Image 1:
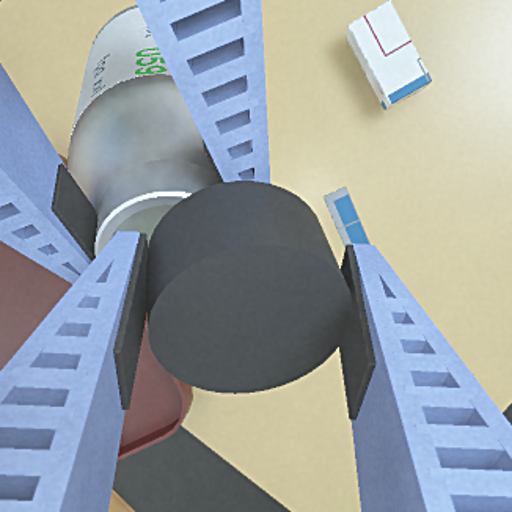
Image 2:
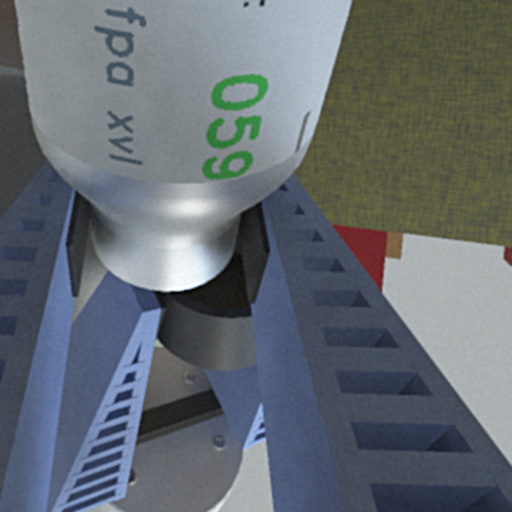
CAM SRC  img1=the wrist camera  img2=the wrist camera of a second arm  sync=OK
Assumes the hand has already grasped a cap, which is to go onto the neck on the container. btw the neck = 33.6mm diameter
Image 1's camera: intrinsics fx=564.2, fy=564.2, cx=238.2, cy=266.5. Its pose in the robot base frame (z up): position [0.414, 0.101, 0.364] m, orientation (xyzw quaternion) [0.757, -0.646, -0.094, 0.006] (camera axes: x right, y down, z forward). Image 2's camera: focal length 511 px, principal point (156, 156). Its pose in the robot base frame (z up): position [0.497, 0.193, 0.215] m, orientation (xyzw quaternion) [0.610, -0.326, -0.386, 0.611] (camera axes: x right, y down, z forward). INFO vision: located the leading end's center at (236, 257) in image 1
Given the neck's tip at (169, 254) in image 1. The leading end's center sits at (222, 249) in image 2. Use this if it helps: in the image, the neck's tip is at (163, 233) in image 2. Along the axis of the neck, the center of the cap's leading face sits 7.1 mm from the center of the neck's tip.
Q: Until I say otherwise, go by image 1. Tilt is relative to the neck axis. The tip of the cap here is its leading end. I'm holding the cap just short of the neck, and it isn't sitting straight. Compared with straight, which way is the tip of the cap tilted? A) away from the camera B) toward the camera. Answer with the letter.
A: A
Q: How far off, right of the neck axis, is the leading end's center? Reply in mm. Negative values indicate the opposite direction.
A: 15
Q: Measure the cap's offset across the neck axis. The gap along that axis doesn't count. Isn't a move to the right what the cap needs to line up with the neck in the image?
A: No
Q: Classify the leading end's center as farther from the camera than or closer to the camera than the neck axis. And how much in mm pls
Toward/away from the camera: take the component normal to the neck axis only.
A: Closer, 3 mm
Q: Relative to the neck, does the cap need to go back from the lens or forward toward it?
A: Back from the lens, 3 mm.
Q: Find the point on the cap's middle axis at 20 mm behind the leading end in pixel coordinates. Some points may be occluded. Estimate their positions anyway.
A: (250, 321)
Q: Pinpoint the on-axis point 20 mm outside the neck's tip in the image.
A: (172, 316)
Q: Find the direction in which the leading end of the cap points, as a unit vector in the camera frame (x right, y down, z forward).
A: [-0.14, -0.63, 0.77]
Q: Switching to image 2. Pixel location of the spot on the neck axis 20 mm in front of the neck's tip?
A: (159, 285)
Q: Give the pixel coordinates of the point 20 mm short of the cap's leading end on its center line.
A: (216, 300)
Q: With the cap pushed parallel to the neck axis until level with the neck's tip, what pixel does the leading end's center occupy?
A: (226, 230)
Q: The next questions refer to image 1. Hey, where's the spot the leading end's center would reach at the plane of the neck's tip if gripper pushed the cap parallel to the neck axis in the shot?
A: (233, 237)
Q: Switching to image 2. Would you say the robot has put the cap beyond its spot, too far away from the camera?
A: Yes
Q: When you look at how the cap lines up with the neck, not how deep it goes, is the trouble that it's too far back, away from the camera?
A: Yes
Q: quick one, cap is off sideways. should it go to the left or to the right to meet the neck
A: to the left
